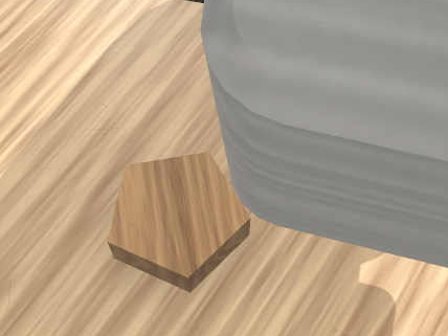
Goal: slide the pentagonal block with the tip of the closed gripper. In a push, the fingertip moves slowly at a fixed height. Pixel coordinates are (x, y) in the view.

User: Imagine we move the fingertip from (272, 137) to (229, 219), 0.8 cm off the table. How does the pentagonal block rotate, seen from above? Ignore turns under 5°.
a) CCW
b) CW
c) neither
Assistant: b
